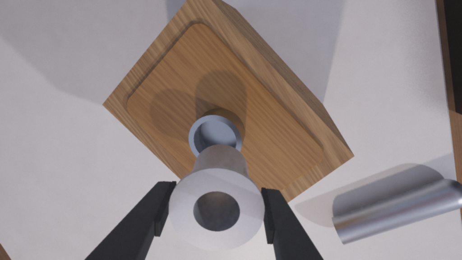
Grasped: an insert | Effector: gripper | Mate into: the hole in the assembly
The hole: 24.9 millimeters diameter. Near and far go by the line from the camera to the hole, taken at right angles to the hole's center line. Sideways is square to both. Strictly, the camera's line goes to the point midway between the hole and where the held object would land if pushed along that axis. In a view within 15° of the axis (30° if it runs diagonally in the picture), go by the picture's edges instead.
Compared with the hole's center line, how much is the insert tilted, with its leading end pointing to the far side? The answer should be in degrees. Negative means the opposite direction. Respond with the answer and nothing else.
5

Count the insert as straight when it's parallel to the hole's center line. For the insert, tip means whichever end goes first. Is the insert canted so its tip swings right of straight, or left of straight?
Left

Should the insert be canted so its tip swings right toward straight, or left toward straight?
Right

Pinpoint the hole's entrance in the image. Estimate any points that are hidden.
(214, 141)

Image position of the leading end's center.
(220, 169)

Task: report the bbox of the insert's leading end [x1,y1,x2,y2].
[194, 144, 247, 192]

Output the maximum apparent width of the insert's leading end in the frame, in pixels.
53 px

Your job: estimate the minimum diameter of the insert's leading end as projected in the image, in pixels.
48 px

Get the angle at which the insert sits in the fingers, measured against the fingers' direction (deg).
0°

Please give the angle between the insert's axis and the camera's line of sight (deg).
27°

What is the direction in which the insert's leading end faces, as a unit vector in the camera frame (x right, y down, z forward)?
[0.00, -0.31, 0.95]

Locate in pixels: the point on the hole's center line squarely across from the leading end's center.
(200, 164)

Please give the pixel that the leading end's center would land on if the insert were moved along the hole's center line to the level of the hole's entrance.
(231, 145)
